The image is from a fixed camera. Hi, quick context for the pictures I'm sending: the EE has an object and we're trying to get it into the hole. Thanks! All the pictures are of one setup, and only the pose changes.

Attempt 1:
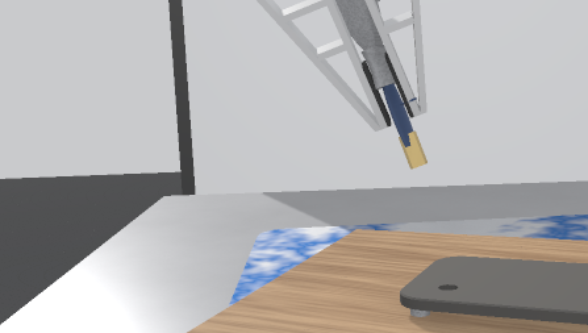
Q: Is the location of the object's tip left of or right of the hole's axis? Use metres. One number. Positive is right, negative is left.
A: -0.006
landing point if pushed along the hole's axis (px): (425, 285)
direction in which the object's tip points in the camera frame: [0.35, 0.93, -0.09]

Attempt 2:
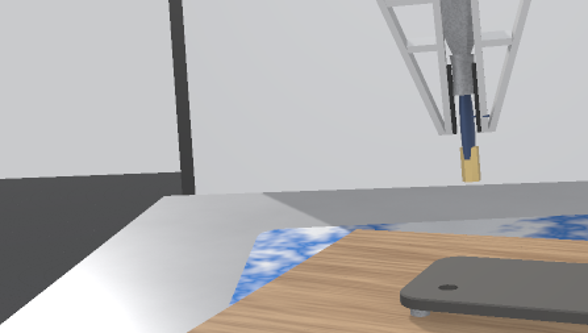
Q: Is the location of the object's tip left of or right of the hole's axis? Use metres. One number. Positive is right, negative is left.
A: 0.007
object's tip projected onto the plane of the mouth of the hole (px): (476, 283)
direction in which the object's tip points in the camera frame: [0.08, 1.00, -0.01]

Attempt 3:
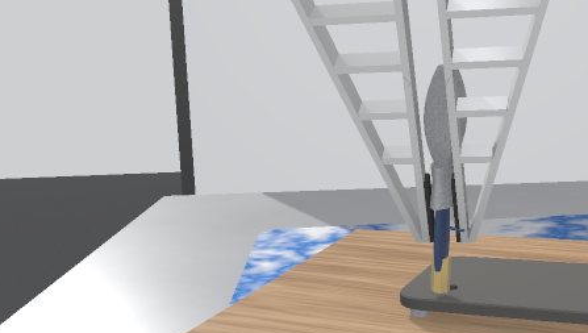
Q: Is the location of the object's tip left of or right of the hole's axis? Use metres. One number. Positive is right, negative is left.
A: -0.002
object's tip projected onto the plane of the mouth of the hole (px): (440, 295)
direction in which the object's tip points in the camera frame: [-0.01, 0.99, 0.15]

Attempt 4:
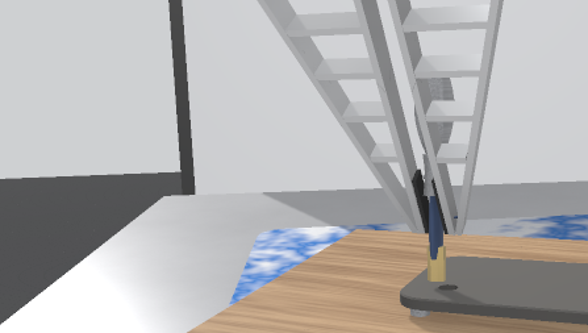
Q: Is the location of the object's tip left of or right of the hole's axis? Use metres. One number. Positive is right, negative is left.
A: -0.003
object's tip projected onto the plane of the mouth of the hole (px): (437, 286)
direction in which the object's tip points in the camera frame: [0.01, 1.00, -0.02]

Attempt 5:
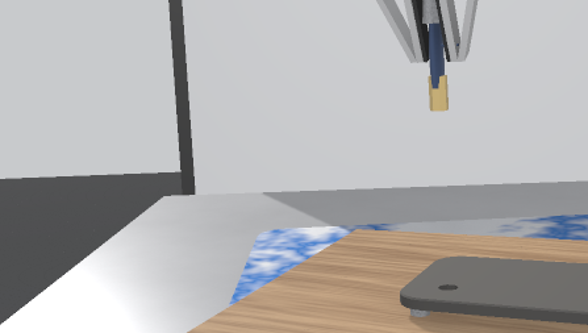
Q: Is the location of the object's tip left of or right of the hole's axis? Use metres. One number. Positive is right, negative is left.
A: 0.000
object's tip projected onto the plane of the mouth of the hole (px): (448, 287)
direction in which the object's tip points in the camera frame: [0.06, 1.00, 0.08]

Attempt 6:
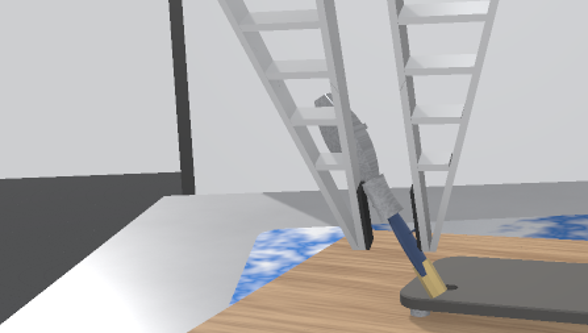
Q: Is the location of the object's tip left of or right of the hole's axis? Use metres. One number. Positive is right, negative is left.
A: -0.002
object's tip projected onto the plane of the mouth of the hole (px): (439, 300)
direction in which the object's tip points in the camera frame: [0.50, 0.85, -0.15]

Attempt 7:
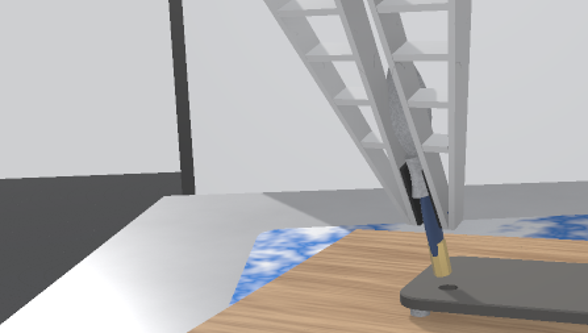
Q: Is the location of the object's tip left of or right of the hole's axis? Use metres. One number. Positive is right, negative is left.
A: -0.001
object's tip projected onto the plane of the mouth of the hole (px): (443, 285)
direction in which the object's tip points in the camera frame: [0.21, 0.97, 0.12]

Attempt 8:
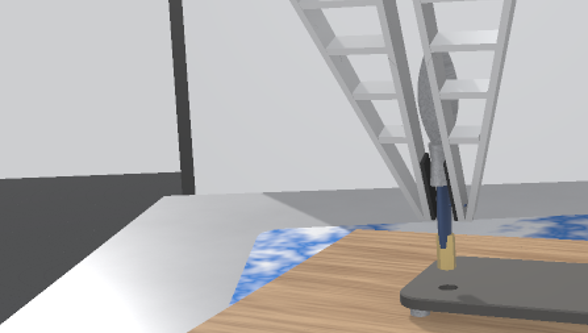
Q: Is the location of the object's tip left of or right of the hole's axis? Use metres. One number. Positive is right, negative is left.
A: 0.000
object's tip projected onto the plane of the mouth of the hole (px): (447, 287)
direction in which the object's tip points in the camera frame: [0.06, 1.00, 0.08]
